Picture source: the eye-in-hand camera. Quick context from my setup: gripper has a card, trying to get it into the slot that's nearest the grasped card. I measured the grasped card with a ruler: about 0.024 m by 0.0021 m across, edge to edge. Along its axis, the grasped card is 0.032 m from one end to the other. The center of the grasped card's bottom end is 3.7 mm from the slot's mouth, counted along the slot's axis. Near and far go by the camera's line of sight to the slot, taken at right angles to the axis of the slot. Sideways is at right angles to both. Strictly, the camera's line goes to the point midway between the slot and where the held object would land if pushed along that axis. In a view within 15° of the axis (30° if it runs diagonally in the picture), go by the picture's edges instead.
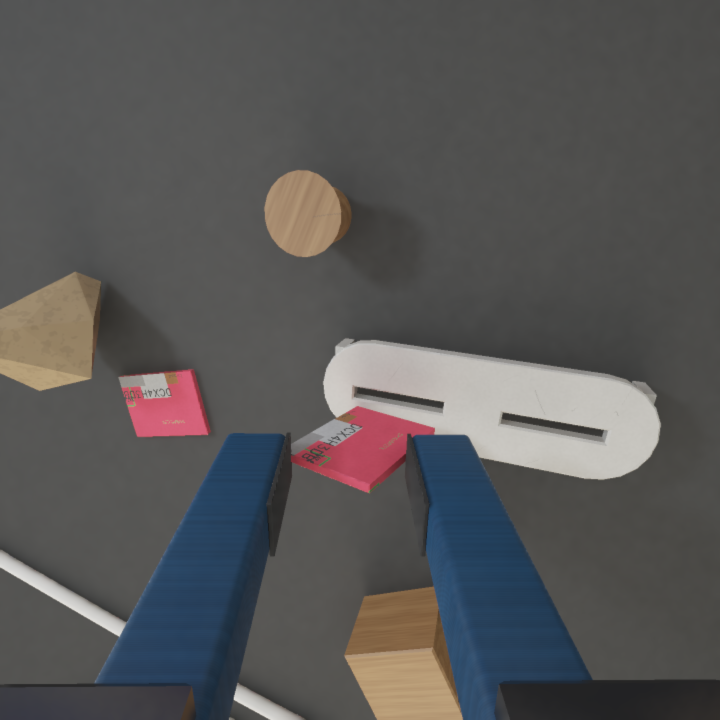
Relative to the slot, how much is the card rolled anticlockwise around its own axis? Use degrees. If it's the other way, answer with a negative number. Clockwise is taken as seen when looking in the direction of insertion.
+3

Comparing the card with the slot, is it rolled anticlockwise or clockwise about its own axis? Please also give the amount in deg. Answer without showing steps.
anticlockwise, 3 deg

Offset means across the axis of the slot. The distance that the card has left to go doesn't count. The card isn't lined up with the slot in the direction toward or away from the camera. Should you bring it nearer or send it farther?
Nearer

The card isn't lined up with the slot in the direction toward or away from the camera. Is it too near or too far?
Too far

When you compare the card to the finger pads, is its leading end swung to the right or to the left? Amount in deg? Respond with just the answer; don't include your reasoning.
right, 34 deg

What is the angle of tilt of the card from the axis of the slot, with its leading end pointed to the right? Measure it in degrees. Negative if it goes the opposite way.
+16

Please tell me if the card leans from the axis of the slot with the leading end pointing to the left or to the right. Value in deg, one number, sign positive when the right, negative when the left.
+16

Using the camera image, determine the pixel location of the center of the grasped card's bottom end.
(394, 419)

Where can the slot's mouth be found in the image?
(397, 400)

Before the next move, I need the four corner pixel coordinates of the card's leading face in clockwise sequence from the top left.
(357, 405), (435, 427), (434, 434), (357, 412)

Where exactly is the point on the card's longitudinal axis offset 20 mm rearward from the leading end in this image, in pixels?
(353, 448)

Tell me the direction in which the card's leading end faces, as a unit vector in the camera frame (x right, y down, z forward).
[0.55, -0.24, 0.80]

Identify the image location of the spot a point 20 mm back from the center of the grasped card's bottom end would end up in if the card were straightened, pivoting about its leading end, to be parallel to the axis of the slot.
(376, 455)

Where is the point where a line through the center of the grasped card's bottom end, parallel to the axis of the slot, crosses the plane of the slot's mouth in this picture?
(397, 414)
